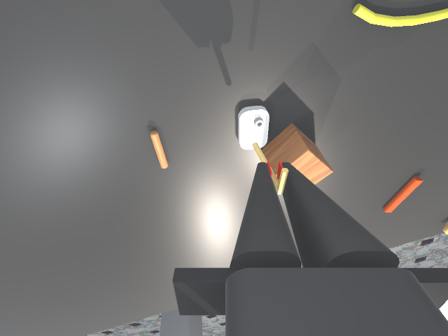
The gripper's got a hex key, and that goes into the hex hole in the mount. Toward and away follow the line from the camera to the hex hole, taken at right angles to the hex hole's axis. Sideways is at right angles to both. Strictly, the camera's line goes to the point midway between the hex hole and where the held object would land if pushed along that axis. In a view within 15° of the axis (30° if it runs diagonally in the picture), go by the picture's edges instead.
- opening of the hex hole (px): [259, 124]
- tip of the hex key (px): [254, 144]
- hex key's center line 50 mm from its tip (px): [280, 190]
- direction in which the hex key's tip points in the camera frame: [-0.24, -0.68, 0.69]
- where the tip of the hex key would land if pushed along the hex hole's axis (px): [249, 128]
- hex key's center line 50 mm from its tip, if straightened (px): [271, 190]
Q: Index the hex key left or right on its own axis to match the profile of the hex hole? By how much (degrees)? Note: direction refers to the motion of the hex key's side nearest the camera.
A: Hard to tell from this view: probably between 50.0° left and 6.0° right. I'd look again from closer, or from another side.
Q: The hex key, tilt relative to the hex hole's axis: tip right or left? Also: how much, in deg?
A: left, 6.1°
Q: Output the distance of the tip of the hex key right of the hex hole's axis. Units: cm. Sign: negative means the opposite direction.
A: -0.93
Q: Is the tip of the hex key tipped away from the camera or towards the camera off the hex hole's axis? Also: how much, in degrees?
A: towards, 4.1°
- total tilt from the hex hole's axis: 7.4°
